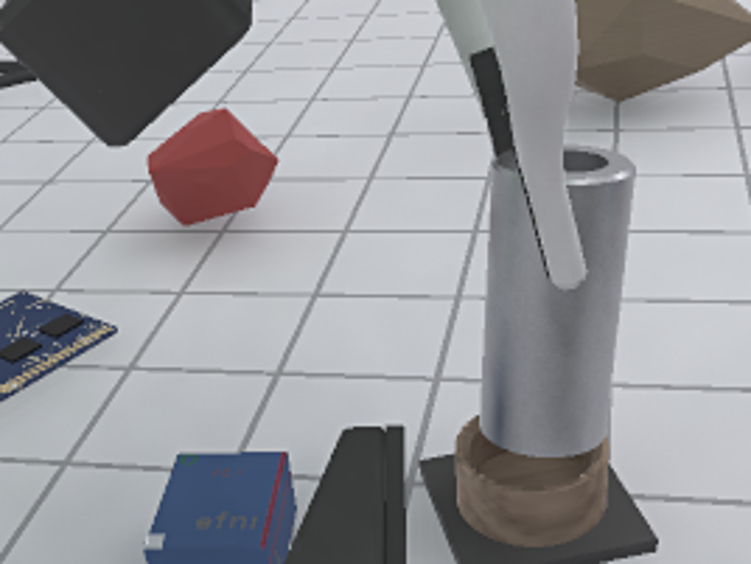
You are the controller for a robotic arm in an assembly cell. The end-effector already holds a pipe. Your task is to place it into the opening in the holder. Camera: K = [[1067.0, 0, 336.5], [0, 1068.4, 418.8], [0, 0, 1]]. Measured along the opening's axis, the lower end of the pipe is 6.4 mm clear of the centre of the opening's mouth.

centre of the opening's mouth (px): [531, 443]
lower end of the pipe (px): [542, 425]
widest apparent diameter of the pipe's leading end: 126 px
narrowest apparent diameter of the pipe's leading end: 59 px
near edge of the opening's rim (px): [530, 483]
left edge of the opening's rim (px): [468, 443]
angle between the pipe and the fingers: 20°
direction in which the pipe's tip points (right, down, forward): [0.02, 0.88, 0.47]
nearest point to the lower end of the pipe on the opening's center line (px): [531, 416]
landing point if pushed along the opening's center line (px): [542, 453]

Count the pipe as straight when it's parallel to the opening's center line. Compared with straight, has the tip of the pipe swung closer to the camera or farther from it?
closer

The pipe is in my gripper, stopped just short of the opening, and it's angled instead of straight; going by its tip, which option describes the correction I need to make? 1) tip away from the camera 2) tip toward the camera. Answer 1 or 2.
1

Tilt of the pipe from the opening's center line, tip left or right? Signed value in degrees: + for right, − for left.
-4

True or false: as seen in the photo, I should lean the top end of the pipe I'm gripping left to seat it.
True

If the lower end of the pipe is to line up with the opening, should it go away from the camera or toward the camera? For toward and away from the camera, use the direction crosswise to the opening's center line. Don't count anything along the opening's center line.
away
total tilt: 8°
